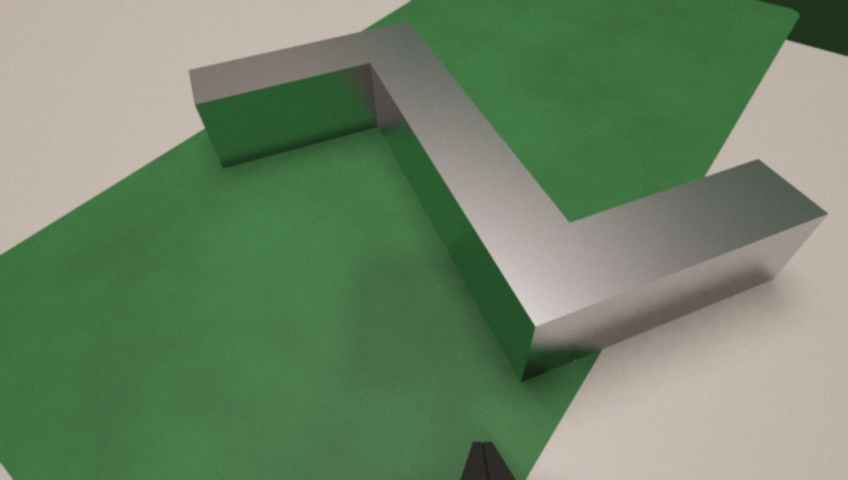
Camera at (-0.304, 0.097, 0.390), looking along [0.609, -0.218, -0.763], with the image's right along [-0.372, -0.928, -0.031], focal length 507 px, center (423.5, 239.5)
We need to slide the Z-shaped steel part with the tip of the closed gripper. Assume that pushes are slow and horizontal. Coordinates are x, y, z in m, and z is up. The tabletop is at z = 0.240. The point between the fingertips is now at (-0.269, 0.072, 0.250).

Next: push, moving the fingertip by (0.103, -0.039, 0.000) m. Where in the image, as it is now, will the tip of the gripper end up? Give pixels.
(457, 176)

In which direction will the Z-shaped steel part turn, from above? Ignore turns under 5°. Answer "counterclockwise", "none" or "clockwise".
counterclockwise

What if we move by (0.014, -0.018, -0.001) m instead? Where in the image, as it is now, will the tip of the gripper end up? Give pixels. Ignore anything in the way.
(515, 394)
